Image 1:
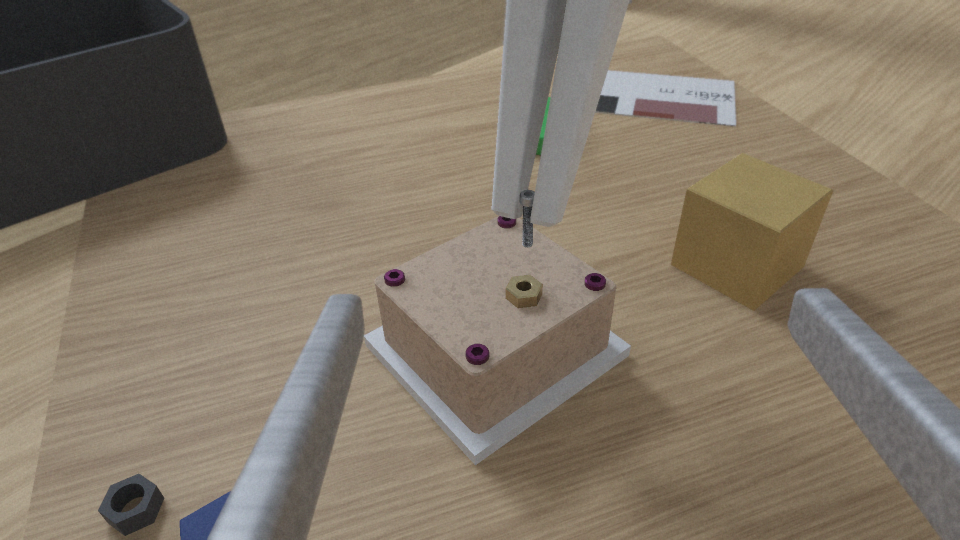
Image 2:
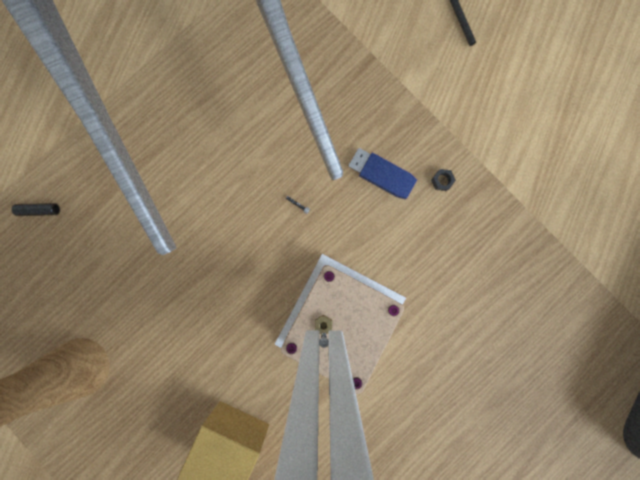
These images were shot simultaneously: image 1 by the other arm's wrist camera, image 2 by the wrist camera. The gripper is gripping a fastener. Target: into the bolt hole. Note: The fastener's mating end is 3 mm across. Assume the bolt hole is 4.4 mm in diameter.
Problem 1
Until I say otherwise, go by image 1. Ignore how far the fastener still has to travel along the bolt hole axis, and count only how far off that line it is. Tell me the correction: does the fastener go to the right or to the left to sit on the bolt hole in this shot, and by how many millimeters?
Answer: To the left, 0.7 millimeters

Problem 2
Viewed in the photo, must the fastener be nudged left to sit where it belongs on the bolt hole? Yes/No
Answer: Yes

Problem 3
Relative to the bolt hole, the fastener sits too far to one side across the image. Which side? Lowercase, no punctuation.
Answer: right

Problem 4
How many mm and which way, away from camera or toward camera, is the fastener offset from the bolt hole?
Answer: 2.4 mm away from the camera.

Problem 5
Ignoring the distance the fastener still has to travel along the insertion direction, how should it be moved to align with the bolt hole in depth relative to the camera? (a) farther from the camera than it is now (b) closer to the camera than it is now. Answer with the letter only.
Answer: b

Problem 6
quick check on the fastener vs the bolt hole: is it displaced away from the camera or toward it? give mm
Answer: away from the camera, 2.4 mm
